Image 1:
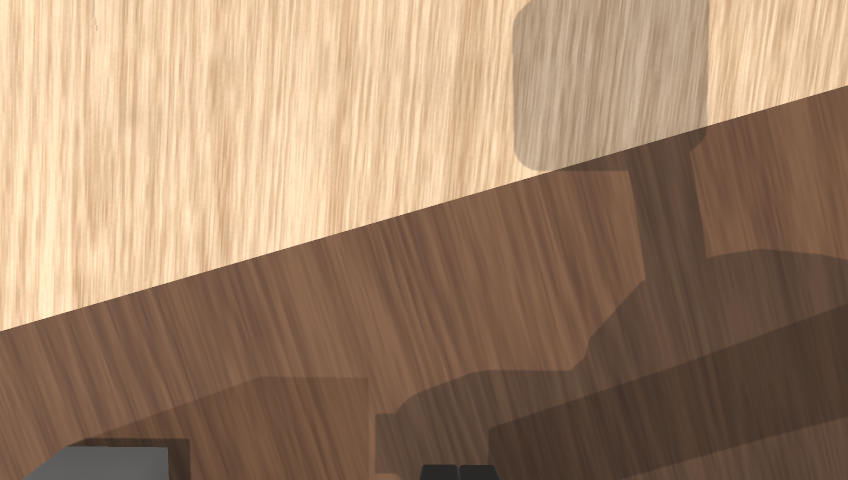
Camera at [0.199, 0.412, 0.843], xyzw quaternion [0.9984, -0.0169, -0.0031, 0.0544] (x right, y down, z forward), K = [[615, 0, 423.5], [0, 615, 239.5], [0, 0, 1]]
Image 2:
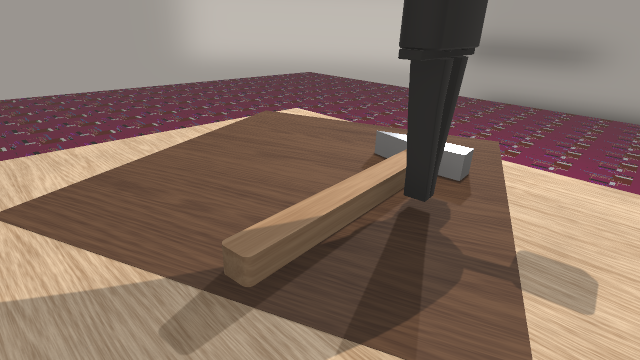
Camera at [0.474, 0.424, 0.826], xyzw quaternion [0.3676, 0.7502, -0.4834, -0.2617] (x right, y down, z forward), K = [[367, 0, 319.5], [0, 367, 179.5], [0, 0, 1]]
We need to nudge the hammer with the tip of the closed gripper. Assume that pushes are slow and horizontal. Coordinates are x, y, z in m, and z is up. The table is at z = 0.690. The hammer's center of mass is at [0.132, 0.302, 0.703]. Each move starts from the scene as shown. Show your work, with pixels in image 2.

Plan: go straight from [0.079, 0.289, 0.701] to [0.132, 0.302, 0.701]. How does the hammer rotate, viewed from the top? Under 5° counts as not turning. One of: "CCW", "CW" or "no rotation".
Center of mass: [419, 159]
Path: [426, 146] to [419, 161]
The line of the push goes through the center of mass.
That leaves almost no lever to turn it.
Answer: no rotation

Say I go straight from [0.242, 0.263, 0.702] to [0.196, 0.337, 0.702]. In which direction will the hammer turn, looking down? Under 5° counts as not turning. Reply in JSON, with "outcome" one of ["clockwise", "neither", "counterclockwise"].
Center of mass: [419, 159]
Path: [323, 182] to [428, 189]
Looking along the push, its line passes 0.073 m right of the center of mass.
Pushing on the right turns it counterclockwise.
Answer: {"outcome": "counterclockwise"}
